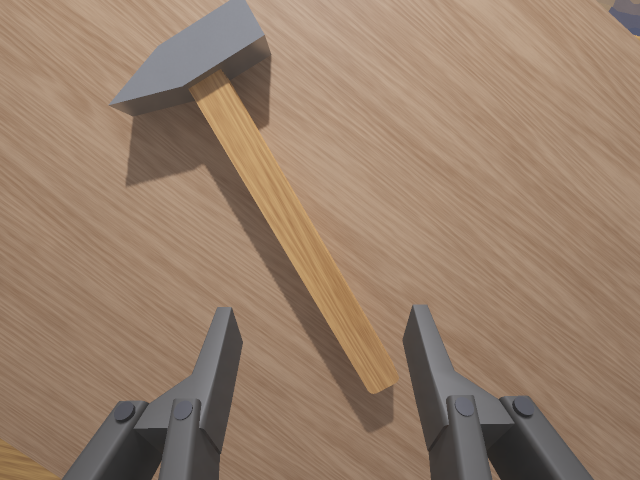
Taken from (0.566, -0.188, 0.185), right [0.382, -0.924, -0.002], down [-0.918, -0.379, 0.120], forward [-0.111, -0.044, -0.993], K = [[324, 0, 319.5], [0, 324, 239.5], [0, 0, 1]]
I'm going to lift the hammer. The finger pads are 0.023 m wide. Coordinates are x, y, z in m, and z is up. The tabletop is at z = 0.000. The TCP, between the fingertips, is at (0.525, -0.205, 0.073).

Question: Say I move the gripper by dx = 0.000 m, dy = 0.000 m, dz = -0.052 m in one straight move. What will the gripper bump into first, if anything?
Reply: Nothing

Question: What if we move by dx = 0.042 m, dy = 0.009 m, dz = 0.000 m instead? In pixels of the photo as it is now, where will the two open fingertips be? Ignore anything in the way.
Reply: (257, 208) and (433, 206)

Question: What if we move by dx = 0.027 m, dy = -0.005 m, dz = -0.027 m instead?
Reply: (286, 251) and (426, 249)
